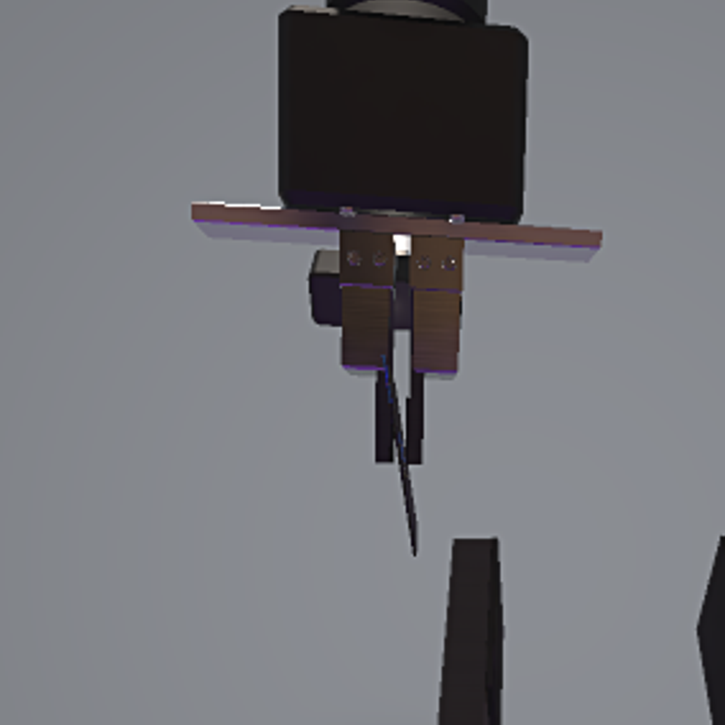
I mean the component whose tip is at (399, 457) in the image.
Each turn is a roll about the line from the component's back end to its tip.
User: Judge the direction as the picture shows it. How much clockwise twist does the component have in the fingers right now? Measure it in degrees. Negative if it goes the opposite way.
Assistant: -10

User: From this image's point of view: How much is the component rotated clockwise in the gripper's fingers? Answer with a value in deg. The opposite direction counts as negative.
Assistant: -10
